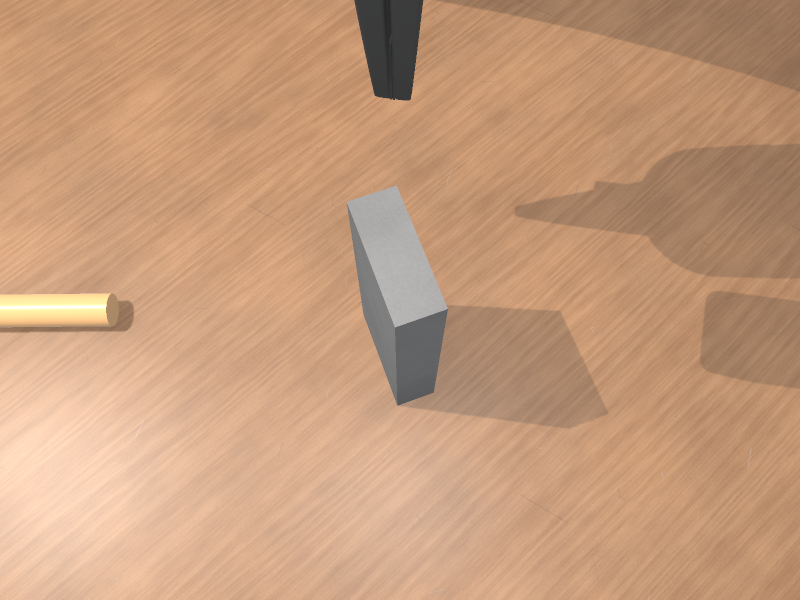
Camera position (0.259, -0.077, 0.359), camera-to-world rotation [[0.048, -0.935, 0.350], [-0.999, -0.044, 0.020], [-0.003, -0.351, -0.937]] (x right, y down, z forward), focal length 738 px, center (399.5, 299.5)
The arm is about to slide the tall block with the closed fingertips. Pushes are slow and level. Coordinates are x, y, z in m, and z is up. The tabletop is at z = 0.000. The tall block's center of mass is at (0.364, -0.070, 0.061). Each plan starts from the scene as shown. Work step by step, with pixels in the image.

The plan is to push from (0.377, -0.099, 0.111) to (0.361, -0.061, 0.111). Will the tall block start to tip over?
Center of mass: (397, 312)
Path: (477, 238) to (370, 274)
The push is 0.111 m up, and the edge of the base is 0.010 m past the center of mass.
Tipping takes table friction over about 0.1, and most tables have more.
Answer: Yes

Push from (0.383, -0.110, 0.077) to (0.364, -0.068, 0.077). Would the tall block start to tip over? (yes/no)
Center of mass: (397, 312)
Path: (496, 262) to (391, 300)
The push is 0.077 m up, and the edge of the base is 0.010 m past the center of mass.
Tipping takes table friction over about 0.1, and most tables have more.
Answer: yes
